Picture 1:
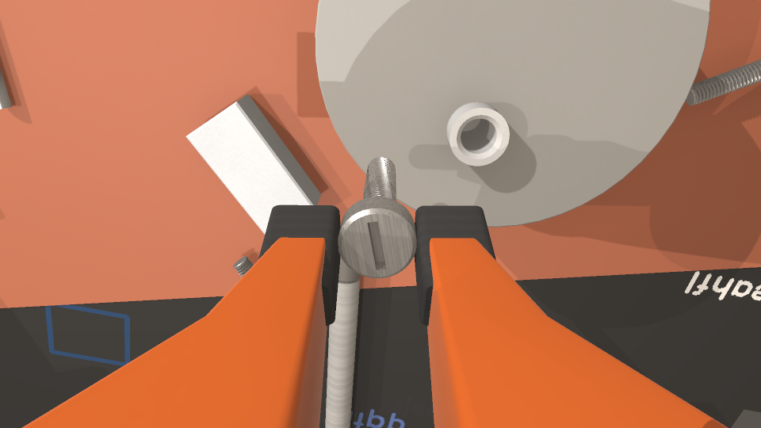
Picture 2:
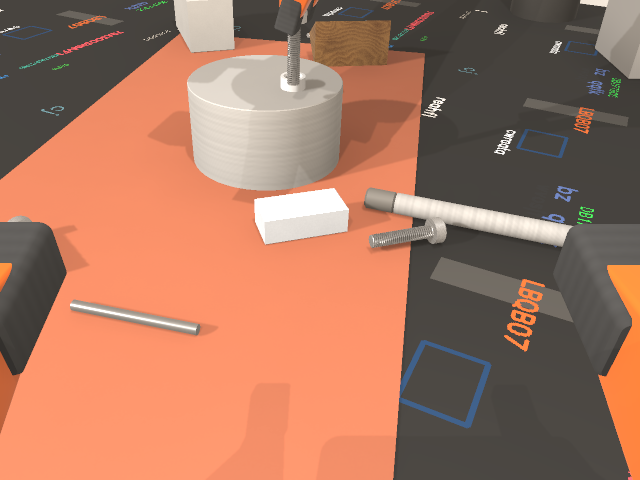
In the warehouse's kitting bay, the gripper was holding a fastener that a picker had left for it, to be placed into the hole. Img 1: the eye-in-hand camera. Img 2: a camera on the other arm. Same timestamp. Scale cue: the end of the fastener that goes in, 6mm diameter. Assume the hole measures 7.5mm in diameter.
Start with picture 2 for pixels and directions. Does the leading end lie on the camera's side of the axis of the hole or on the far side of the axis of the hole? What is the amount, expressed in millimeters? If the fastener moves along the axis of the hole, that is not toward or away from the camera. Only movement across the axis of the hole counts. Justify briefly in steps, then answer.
Picture 2: leading end at (293, 83), hole at (293, 75)
Picture 1: leading end at (381, 169), hole at (479, 137)
Let g be the gap along the axis, d the offset away from picture 2's camera, and s the offset to the right in picture 2
s ≈ 0.2 mm
In picture 2 it looks -3.6 mm out along the axis: 0.94 g + 0.34 d = -3.6
In picture 1 it looks -20.0 mm across the axis (right is positive): 0.94 d - 0.33 s = -20.0
Solving: g = 3.8 mm, d = -21.2 mm
Answer: Camera's side, 21.2 mm

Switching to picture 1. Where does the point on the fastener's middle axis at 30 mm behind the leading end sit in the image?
(377, 235)

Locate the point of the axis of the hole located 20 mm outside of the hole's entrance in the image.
(499, 168)

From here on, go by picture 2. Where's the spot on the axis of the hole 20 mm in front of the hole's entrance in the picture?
(293, 35)

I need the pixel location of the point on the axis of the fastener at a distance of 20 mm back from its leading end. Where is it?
(293, 40)

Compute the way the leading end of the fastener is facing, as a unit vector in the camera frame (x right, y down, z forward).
[-0.03, 0.82, 0.56]

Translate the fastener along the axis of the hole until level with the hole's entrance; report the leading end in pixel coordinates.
(293, 91)

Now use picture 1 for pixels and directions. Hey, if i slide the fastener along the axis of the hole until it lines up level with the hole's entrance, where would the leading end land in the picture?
(381, 163)
